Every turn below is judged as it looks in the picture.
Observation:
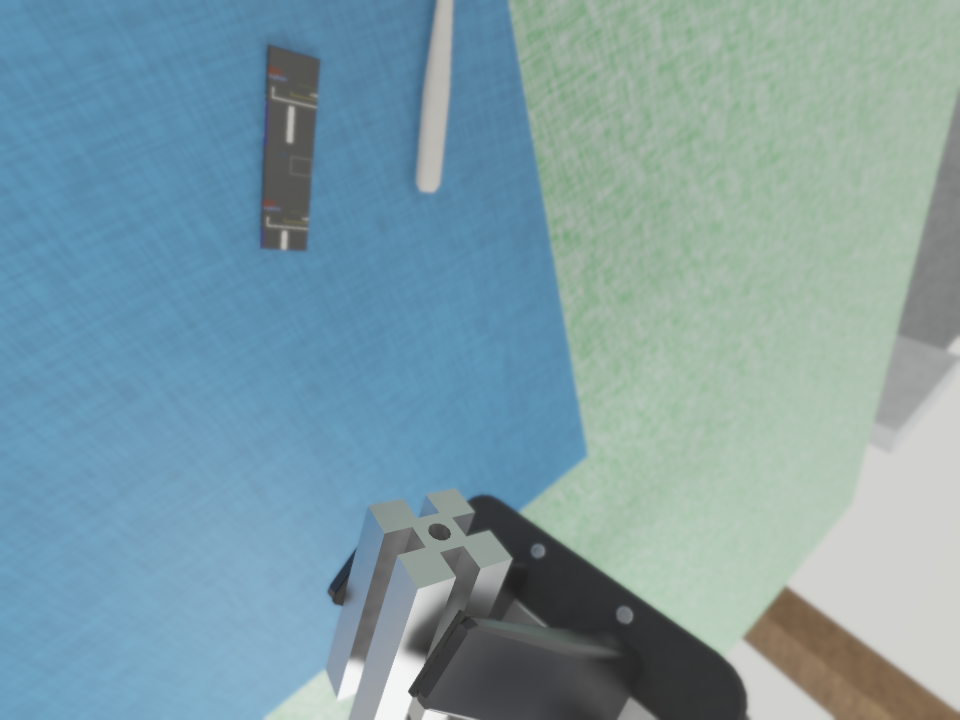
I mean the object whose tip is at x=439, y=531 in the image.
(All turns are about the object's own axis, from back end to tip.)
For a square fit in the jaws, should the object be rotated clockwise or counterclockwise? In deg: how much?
Counterclockwise, 10 deg
